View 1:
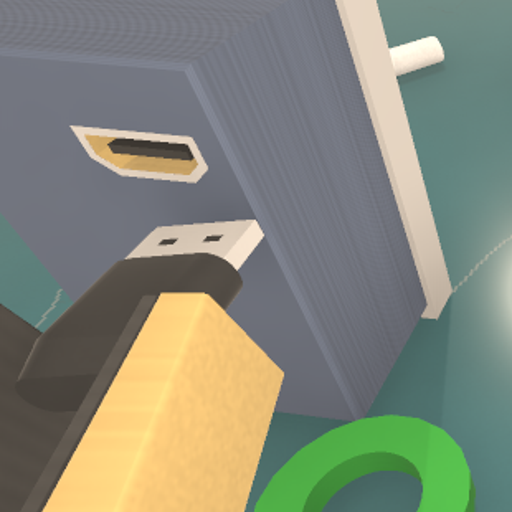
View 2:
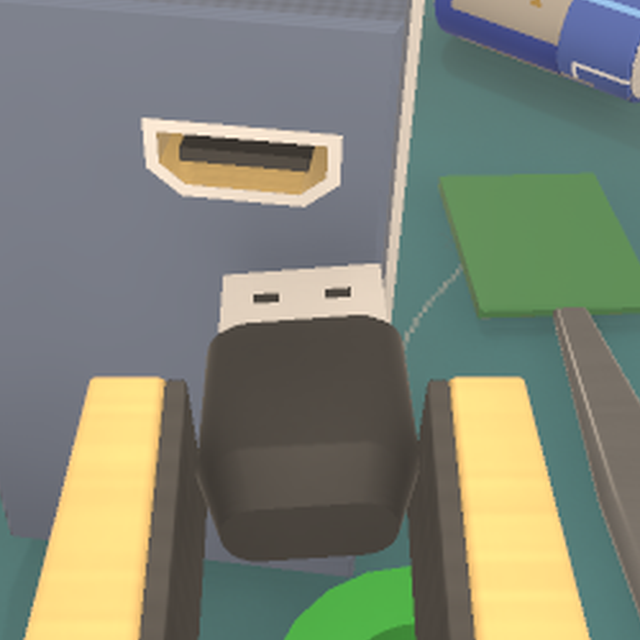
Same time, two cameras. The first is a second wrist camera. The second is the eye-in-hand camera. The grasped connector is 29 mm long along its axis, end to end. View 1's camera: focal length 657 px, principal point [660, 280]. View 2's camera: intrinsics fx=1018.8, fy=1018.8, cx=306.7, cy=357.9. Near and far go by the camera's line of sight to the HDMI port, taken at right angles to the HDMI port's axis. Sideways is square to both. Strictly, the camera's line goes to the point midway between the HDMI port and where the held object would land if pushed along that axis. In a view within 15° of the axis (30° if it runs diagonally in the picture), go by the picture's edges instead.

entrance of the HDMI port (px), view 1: [145, 155]
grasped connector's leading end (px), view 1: [215, 235]
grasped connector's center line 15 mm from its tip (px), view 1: [153, 306]
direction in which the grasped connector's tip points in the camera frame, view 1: [-0.02, -0.63, 0.77]
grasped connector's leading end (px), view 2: [303, 288]
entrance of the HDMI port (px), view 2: [242, 164]
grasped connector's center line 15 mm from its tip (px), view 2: [306, 397]
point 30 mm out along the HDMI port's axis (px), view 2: [158, 416]
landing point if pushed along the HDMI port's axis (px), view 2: [305, 276]
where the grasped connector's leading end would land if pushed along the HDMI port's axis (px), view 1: [222, 228]
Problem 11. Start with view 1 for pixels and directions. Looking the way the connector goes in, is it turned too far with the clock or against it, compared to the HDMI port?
Against it
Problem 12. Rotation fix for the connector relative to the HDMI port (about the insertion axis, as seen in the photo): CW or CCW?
CW
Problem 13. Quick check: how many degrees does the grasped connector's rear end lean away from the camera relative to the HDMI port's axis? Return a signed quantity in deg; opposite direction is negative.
-8.7
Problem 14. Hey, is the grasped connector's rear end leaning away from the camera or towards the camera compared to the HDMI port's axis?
towards
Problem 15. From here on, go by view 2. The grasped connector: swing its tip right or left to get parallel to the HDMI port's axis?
right
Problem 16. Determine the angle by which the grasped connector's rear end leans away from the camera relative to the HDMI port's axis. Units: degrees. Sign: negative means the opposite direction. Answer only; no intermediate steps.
-5.1
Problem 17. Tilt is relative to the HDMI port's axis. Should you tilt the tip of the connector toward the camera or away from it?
toward
